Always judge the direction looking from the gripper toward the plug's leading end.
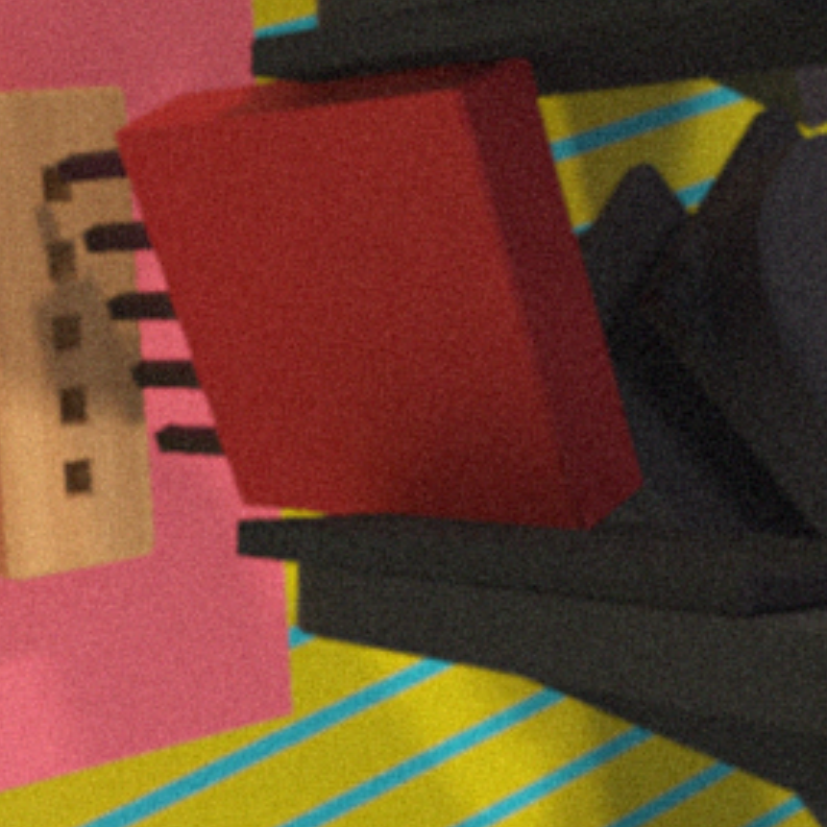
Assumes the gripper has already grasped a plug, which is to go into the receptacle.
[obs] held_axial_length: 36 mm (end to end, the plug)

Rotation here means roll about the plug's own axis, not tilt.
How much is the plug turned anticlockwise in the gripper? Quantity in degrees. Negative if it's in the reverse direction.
27
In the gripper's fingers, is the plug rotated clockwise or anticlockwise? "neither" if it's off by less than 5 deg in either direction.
anticlockwise
